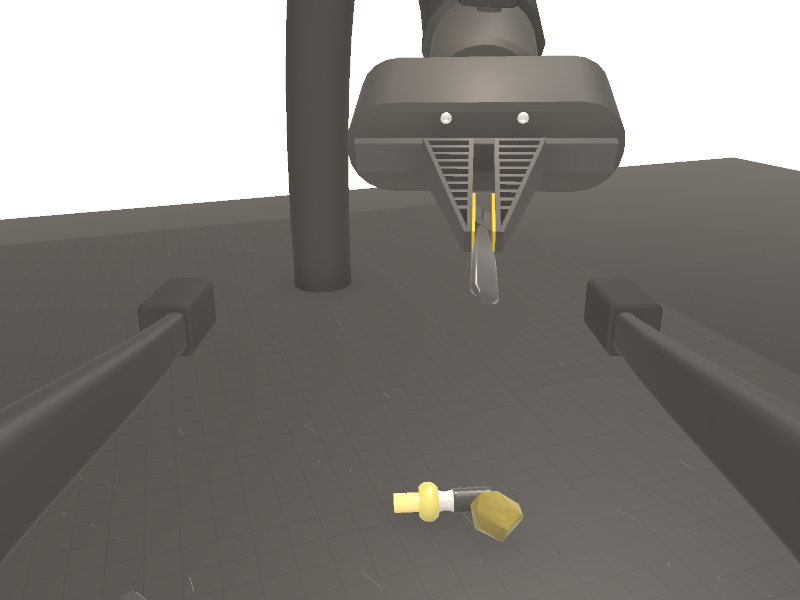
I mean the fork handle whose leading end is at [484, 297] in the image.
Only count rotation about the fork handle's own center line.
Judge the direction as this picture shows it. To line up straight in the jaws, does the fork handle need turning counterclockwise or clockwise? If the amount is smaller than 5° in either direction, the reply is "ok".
Counterclockwise
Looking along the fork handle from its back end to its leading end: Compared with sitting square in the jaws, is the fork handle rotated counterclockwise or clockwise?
Counterclockwise
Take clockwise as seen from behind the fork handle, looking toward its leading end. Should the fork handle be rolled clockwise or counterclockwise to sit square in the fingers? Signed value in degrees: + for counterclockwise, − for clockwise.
-29
